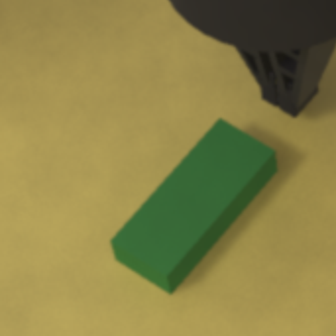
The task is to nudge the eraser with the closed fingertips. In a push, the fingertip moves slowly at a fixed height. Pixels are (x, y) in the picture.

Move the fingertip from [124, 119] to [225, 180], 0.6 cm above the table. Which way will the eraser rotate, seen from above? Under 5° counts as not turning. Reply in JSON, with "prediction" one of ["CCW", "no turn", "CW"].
{"prediction": "CW"}
